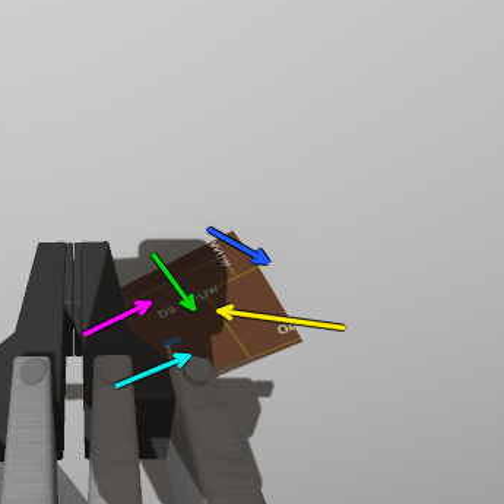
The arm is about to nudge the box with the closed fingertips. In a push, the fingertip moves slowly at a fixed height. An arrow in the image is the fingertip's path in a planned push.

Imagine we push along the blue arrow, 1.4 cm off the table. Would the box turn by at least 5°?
Yes.
